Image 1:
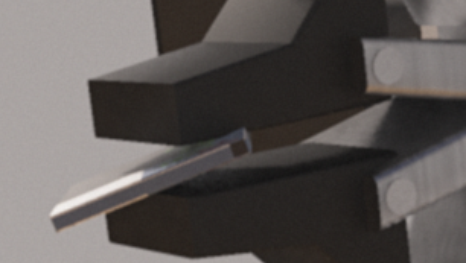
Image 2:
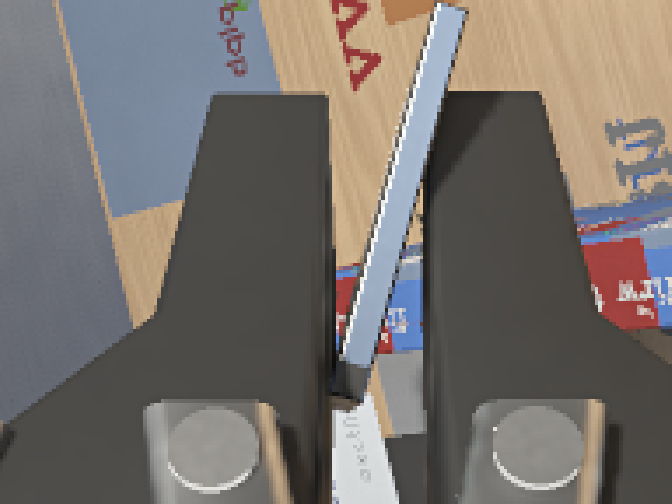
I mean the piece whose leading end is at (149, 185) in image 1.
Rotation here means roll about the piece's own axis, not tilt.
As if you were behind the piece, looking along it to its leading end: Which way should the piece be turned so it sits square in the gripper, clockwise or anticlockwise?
anticlockwise

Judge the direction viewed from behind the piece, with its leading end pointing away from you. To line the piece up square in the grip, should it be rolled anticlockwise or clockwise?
anticlockwise
